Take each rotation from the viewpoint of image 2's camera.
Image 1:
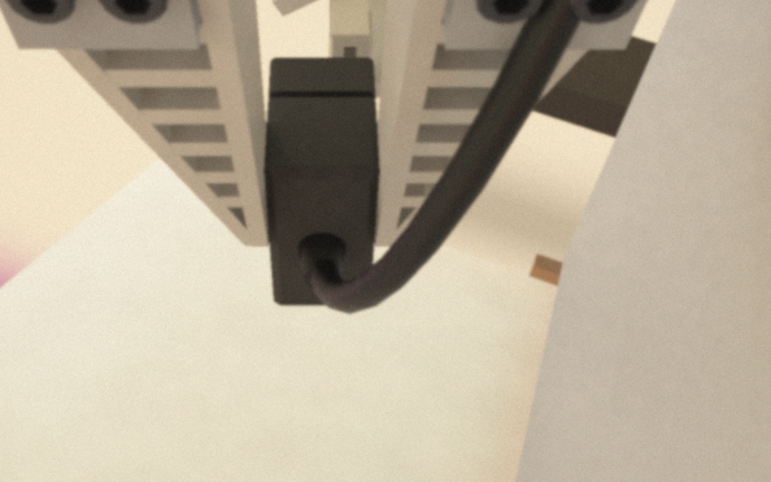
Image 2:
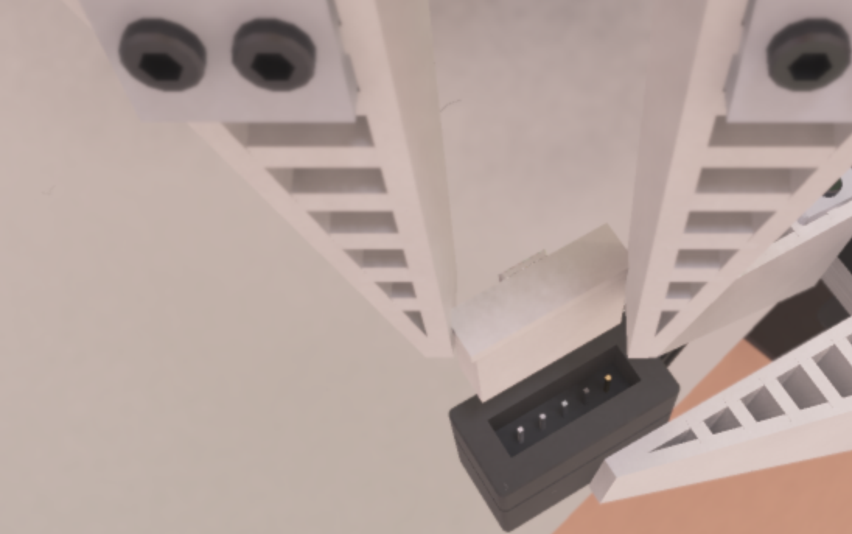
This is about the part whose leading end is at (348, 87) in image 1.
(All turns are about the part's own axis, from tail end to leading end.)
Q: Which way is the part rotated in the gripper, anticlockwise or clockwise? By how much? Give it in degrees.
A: anticlockwise, 32°
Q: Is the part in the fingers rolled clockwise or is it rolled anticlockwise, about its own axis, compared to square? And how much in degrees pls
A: anticlockwise, 32°
